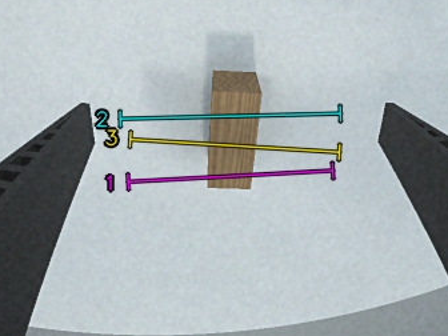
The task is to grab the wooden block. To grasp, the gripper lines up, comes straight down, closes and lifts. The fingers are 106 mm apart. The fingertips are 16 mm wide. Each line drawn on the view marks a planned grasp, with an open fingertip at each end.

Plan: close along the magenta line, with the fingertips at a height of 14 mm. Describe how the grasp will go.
It's held firmly, and lifts cleanly.
